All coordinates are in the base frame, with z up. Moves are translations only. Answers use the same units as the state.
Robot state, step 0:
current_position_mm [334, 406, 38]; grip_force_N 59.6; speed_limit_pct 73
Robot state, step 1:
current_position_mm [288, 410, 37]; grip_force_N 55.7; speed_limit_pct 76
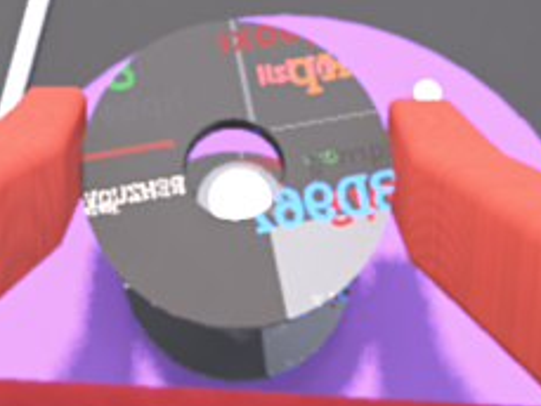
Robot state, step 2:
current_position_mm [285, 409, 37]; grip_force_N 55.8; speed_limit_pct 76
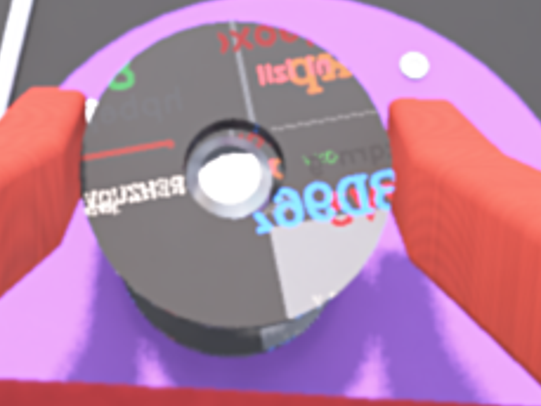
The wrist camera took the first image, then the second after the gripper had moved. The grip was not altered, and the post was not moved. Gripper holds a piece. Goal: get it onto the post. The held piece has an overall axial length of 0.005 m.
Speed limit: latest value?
76%

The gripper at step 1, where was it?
[288, 410, 37]

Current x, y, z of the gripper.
[285, 409, 37]

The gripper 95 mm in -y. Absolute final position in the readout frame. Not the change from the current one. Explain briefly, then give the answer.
Now at [285, 409, 37]
Move by [0, -95, 0]
x: 285 + 0 = 285
y: 409 - 95 = 314
z: 37 + 0 = 37
=> [285, 314, 37]
